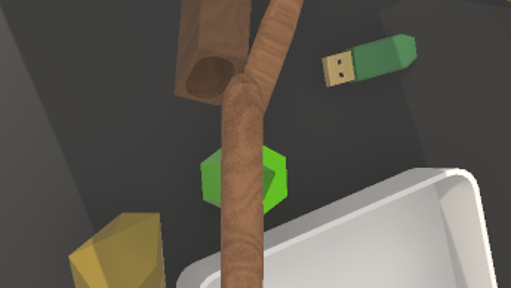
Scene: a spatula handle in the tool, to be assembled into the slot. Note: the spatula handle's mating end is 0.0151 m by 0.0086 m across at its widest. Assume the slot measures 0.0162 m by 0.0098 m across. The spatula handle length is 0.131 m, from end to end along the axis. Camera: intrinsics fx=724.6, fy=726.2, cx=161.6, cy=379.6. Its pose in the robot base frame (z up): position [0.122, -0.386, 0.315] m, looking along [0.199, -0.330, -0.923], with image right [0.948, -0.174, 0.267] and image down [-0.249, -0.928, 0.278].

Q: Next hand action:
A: Swing the spatula handle's back end 3.2° left and 5.1° toward the camera, pivoting on its leading end. Roll it 15.3° clockwise, as seen from its back end. Shift the spatula handle 8 mm left and 6 mm away from the camera. Then slide it straight in.
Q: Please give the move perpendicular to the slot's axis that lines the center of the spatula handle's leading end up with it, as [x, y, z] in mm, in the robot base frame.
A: [-5.9, -1.4, -7.1]
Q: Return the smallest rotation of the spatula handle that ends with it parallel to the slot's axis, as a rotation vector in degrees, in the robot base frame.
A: [-4, -1, -4]
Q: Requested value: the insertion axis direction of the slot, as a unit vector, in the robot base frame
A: [0.36, 0.81, -0.46]
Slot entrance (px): x=209, y=78
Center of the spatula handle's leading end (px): x=241, y=84
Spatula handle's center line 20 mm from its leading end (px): x=241, y=168
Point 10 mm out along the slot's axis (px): x=206, y=116
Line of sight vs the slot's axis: 54.2°
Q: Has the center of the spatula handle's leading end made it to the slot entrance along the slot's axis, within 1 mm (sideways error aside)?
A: No
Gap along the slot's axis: 5 mm
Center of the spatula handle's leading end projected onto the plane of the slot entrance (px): x=242, y=64
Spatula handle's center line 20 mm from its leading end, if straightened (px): x=236, y=164
